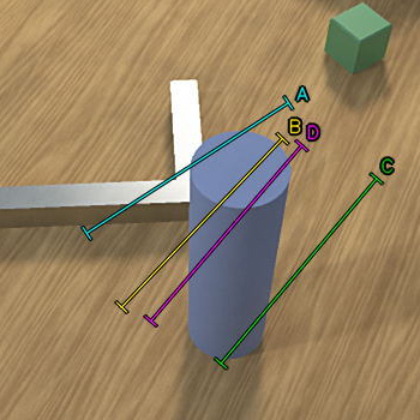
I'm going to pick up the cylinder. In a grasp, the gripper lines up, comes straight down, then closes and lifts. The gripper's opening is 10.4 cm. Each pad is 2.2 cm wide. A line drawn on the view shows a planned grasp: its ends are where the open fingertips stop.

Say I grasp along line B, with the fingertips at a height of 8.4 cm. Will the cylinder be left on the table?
No
